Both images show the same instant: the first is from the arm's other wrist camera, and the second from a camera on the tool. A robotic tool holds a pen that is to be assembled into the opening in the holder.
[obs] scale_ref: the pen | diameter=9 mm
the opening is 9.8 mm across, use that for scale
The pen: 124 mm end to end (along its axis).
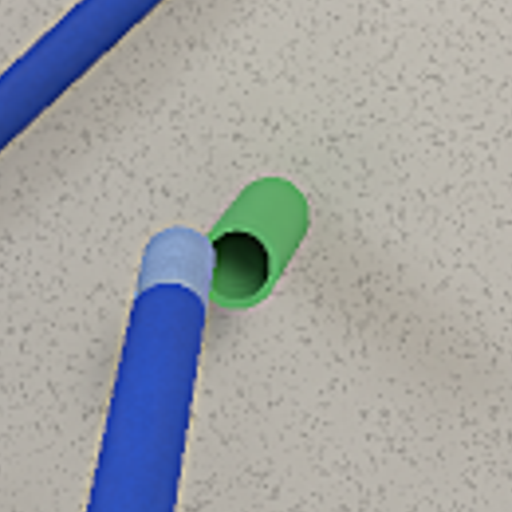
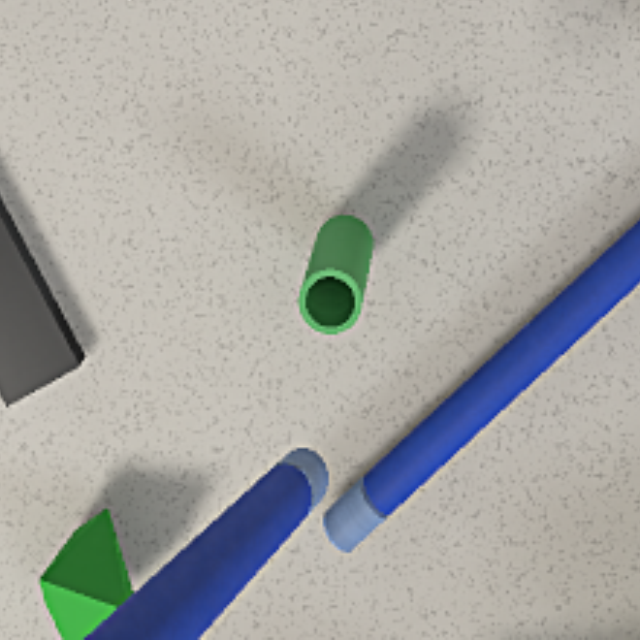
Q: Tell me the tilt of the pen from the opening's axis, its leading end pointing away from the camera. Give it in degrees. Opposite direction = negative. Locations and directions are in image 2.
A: +16
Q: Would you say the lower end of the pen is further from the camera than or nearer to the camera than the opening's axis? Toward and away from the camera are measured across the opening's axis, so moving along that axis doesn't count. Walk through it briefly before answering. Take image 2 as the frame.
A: Image 2: leading end at (304, 477), opening at (330, 301)
Image 1: leading end at (179, 253), opening at (237, 265)
Let g be the gap along the axis, d the offset away from image 2's camera, and s the offset to the right in image 2
s ≈ 2.7 mm
In image 2 it looks 26.2 mm out along the axis: 0.44 g + 0.9 d - 0.01 s = 26.2
In image 1 it looks 3.0 mm out along the axis: 0.34 g - 0.87 d + 0.35 s = 3.0
Solving: g = 35.8 mm, d = 11.6 mm
Answer: Further
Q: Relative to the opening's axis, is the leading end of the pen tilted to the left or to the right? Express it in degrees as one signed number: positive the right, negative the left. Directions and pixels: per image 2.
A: +11
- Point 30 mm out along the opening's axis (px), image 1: (188, 335)
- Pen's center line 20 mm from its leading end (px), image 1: (160, 357)
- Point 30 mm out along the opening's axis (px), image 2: (309, 385)
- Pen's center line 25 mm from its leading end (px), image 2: (262, 519)
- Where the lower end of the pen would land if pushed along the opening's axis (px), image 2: (329, 364)
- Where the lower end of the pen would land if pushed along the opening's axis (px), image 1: (239, 181)
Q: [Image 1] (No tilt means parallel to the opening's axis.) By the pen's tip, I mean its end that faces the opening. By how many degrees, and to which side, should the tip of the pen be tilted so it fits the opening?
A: 7° to the right
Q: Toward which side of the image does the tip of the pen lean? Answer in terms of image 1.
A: Left
